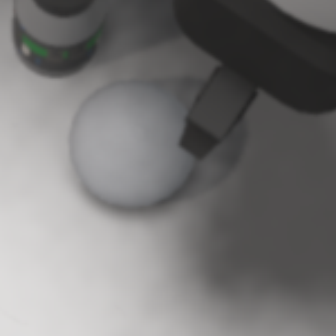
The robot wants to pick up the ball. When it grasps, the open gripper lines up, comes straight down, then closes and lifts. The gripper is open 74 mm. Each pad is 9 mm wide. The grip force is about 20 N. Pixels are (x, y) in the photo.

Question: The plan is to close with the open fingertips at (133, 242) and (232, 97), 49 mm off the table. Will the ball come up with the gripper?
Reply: No.
